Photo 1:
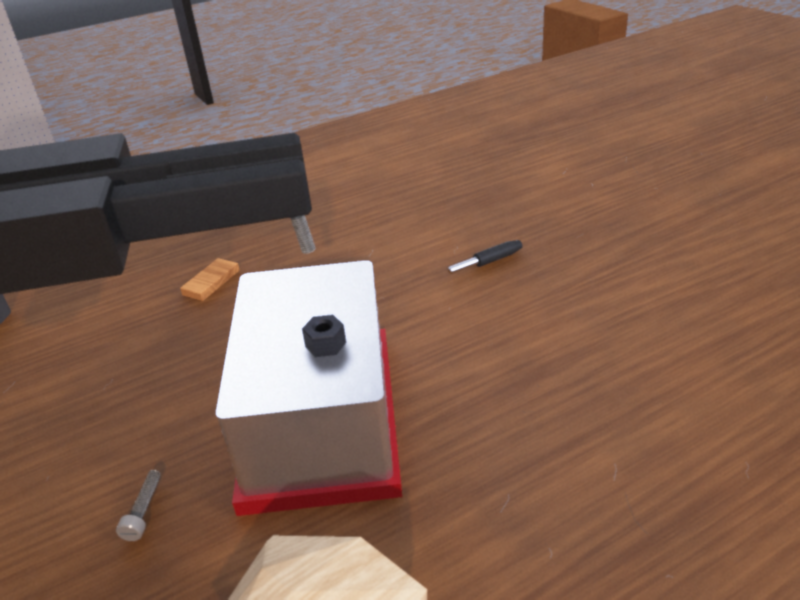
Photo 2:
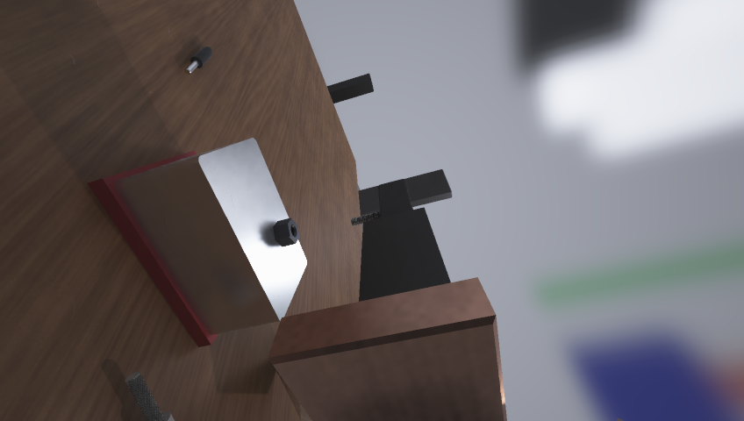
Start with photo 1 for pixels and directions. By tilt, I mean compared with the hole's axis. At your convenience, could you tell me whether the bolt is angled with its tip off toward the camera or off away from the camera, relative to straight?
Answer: Toward
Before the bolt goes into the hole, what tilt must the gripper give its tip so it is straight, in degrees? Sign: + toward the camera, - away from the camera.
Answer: -5°
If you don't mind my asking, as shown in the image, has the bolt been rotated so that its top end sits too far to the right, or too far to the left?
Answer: Its top end sits 8° too far to the left.
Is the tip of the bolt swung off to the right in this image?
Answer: Yes.
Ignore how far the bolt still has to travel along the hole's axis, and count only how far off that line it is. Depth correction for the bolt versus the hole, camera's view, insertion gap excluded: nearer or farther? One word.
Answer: farther
